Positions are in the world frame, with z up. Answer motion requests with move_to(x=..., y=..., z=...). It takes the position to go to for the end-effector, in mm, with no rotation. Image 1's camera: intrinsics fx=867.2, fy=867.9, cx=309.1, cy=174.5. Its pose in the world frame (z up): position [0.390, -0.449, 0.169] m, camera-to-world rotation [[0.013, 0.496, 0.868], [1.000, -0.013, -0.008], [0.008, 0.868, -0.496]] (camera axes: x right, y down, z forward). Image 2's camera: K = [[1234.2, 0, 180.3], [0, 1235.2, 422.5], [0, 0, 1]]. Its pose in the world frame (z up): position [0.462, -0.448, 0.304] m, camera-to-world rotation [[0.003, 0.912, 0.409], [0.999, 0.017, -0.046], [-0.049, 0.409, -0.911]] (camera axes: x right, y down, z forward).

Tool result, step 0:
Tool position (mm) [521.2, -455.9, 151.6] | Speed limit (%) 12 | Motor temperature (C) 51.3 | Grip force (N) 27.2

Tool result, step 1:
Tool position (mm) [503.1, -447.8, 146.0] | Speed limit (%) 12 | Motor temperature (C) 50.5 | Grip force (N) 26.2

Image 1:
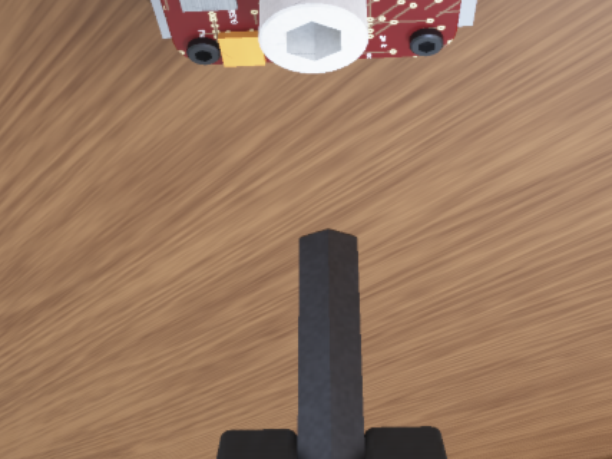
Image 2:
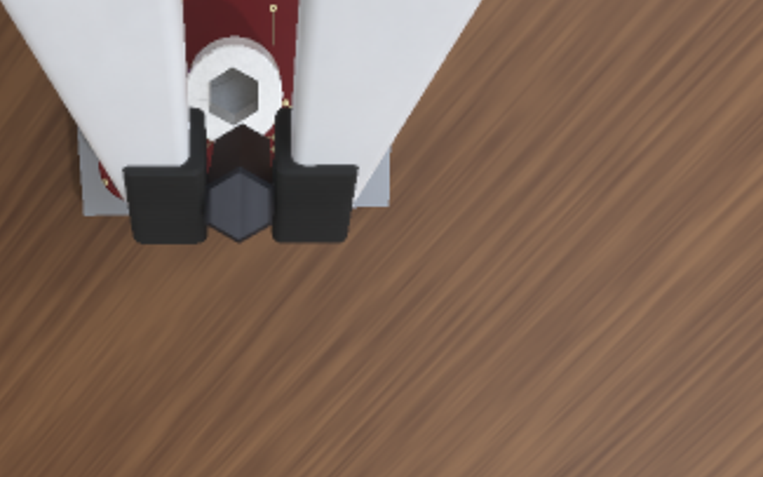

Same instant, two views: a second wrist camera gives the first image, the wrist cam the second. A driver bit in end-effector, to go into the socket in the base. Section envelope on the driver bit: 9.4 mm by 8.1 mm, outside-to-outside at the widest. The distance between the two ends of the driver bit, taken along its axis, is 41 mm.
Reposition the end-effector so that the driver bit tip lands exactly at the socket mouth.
move_to(x=500.1, y=-449.6, z=112.4)

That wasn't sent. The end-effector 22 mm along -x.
move_to(x=481.1, y=-447.8, z=146.0)
